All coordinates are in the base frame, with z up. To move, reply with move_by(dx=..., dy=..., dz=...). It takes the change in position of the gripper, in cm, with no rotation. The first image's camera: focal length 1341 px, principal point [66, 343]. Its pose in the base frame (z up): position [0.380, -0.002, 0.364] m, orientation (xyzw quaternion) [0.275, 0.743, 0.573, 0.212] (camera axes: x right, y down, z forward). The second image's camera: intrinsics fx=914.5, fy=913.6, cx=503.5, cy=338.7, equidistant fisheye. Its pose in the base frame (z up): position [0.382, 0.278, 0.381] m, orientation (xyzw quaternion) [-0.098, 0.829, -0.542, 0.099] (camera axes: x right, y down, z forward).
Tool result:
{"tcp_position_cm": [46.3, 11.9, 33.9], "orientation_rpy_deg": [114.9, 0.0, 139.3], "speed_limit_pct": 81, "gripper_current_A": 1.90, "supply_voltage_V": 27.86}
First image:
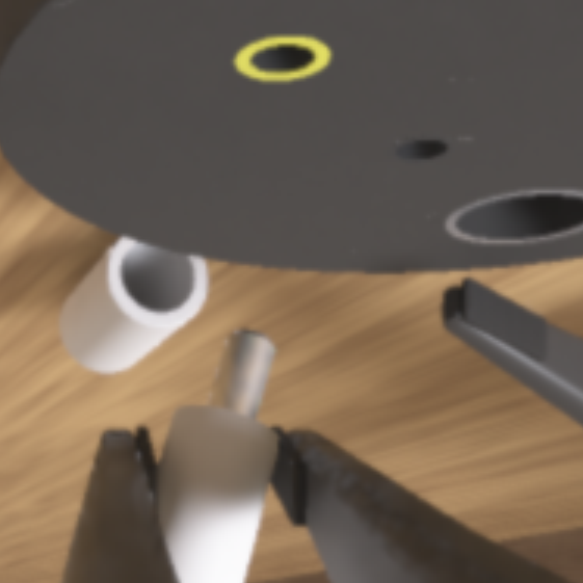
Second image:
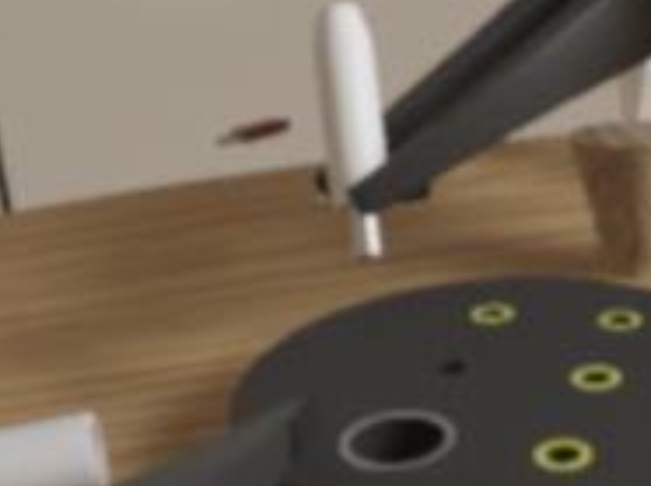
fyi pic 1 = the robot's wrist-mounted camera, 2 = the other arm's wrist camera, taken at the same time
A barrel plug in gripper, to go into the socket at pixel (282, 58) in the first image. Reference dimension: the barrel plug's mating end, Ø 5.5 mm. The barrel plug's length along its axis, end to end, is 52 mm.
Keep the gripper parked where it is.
move_by(dx=0.0, dy=0.0, dz=0.0)
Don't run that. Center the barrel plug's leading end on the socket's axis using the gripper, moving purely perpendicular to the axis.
move_by(dx=-1.8, dy=-2.1, dz=0.0)
